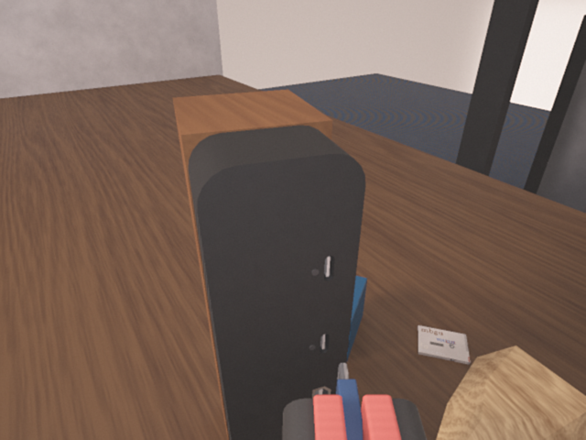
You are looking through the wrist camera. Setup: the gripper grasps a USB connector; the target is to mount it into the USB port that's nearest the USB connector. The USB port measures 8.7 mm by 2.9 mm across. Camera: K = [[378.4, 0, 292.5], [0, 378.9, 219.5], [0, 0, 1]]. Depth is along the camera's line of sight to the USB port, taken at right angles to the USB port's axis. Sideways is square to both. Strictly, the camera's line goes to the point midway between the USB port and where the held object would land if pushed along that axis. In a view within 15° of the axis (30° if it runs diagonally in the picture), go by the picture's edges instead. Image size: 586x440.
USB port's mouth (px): (324, 343)
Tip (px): (342, 371)
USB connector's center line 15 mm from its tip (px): (348, 419)
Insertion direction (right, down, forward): [-0.31, -0.49, 0.82]
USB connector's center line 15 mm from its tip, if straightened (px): (365, 417)
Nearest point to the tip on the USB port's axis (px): (337, 368)
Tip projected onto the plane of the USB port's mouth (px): (329, 346)
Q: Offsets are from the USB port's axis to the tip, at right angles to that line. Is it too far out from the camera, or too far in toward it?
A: Too far out from the camera, 3 mm.
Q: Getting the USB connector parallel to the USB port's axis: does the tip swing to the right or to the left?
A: Left
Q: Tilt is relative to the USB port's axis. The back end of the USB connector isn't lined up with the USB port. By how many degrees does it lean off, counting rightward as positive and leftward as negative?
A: -17°
